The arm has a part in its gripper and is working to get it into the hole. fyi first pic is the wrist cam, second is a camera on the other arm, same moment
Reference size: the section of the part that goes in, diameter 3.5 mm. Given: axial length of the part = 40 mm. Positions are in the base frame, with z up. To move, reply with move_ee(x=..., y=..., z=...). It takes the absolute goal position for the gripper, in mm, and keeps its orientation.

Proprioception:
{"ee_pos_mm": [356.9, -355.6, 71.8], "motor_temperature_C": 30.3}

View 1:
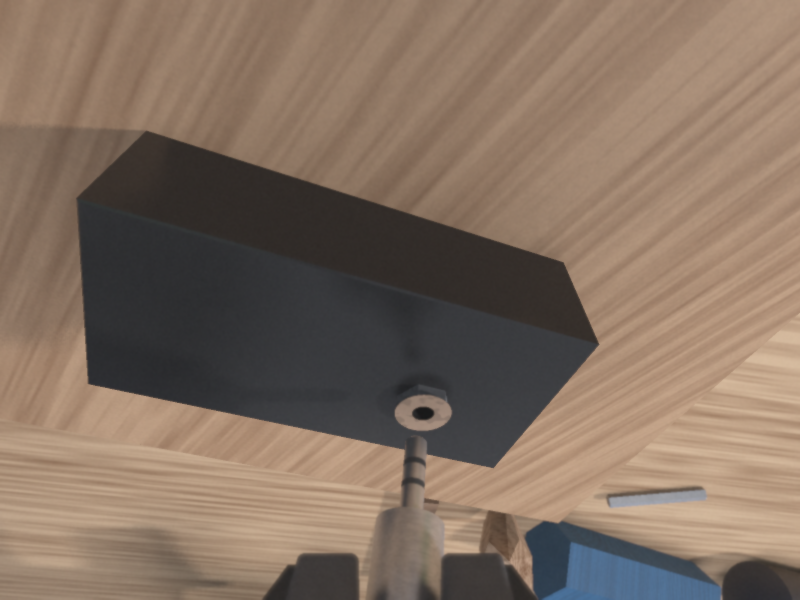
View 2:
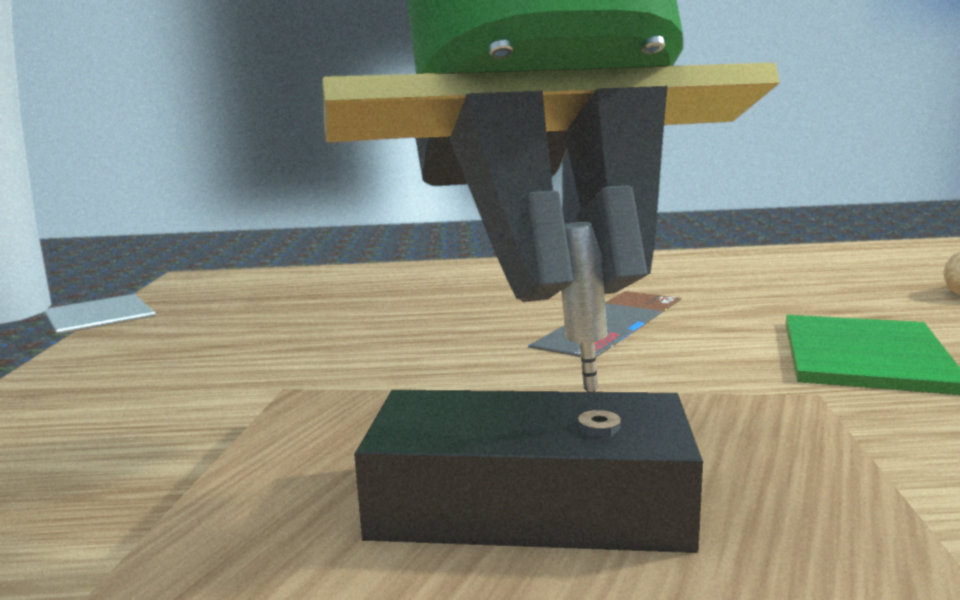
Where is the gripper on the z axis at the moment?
71.8 mm

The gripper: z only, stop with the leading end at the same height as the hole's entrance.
move_ee(x=356.9, y=-355.6, z=64.9)

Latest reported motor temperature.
30.3 C

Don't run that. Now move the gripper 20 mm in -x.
move_ee(x=336.9, y=-355.6, z=71.8)
